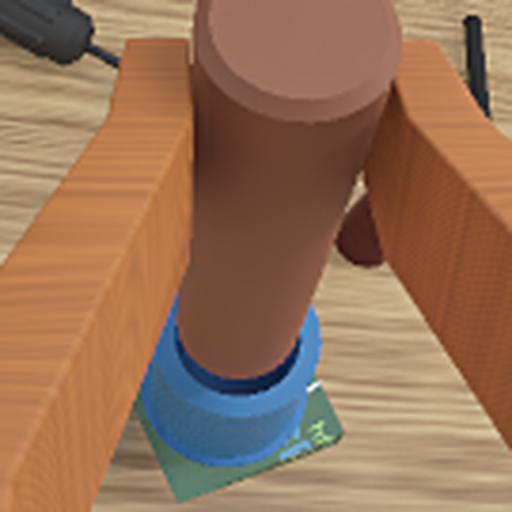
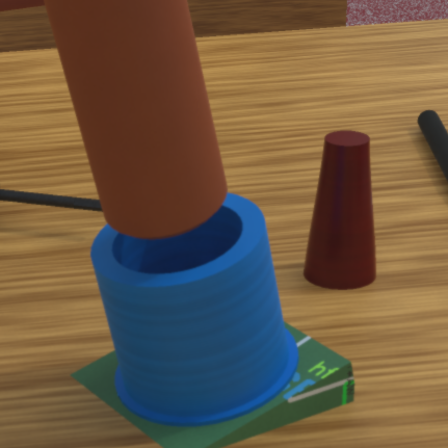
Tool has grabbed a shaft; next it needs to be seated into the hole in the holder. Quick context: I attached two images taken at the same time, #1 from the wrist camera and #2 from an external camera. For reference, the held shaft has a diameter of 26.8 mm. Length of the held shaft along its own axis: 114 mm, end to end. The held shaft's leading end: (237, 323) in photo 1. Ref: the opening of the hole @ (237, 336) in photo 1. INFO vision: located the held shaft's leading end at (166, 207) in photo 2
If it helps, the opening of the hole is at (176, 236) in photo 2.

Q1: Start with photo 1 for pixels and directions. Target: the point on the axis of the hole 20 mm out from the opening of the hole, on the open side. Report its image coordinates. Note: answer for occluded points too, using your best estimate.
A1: (246, 300)

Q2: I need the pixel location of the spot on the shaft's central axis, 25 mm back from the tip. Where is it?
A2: (246, 282)

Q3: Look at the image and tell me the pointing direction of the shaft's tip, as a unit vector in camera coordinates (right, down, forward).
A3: [0.00, 0.49, 0.87]

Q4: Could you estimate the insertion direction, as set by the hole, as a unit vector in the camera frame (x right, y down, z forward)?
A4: [-0.03, 0.55, 0.84]

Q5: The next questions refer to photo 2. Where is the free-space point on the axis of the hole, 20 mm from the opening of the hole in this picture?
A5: (158, 155)

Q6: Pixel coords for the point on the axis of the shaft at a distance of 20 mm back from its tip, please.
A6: (147, 127)

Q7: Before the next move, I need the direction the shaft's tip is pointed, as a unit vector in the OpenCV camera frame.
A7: [0.25, 0.75, 0.61]

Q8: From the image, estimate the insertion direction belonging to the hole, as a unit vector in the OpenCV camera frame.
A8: [0.24, 0.79, 0.56]

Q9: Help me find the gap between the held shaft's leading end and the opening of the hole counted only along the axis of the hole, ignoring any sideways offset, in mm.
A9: 7.6 mm

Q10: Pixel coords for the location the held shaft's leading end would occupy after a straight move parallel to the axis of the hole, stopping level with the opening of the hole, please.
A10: (173, 237)

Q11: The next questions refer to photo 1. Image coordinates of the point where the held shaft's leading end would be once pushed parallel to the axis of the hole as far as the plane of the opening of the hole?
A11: (234, 336)

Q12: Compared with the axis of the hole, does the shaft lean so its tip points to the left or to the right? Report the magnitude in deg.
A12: 0°

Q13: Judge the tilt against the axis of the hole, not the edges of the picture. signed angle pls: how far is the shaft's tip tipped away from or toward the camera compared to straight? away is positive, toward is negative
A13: +4°

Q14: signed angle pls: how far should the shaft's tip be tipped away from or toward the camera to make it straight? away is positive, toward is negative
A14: -4°

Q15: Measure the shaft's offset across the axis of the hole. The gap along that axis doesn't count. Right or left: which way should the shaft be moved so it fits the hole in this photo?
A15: right

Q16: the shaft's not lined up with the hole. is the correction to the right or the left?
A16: to the right
